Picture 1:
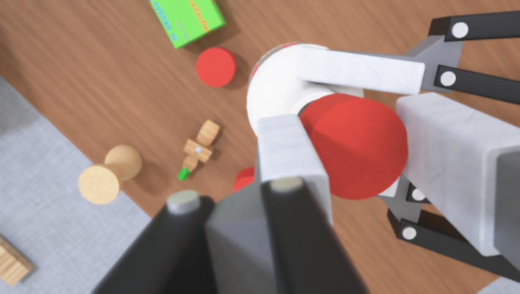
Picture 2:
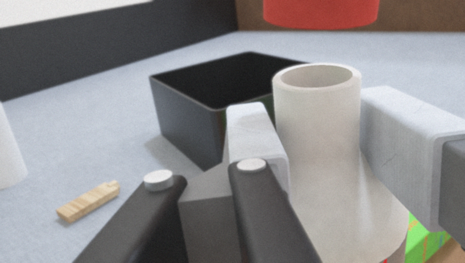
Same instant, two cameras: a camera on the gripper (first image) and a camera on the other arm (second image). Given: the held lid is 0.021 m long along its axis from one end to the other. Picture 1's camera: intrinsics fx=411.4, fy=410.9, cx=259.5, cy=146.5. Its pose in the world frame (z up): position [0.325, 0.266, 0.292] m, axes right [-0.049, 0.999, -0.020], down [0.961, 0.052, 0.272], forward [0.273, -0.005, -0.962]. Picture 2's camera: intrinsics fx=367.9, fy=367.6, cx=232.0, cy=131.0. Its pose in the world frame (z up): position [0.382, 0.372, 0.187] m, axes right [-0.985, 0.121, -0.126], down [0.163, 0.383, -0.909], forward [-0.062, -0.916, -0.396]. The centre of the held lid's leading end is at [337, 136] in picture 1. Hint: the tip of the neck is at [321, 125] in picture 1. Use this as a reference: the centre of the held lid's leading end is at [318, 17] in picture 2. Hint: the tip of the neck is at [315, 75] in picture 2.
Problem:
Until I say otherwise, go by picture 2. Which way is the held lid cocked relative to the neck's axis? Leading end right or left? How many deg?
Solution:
left, 5°
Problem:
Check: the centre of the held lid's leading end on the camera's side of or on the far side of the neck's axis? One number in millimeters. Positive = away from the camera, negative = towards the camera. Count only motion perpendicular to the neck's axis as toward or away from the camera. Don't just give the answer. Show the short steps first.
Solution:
Picture 2: leading end at [318, 17], neck at [315, 75]
Picture 1: leading end at [337, 136], neck at [321, 125]
Let g be the gap along the axis, d the offset away from picture 2's camera, and s the offset to the right in picture 2
s ≈ 0.9 mm
In picture 2 it looks 13.0 mm out along the axis: 0.95 g + 0.32 d = 13.0
In picture 1 it looks 5.2 mm out along the axis: 0.28 g - 0.83 d - 0.49 s = 5.2
Solving: g = 14.3 mm, d = -2.0 mm
Answer: -2.0
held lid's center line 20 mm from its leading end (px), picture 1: [357, 150]
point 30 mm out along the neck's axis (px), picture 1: [341, 151]
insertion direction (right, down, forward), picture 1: [-0.03, -0.27, 0.96]
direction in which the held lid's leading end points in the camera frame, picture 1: [-0.07, -0.20, 0.98]
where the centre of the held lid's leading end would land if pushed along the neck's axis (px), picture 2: [319, 77]
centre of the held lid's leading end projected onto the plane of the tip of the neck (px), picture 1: [327, 125]
